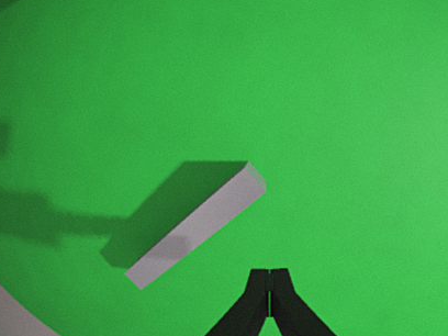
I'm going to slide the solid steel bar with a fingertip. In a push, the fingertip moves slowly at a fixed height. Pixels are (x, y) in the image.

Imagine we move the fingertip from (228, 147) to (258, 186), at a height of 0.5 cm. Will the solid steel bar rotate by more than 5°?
Yes.
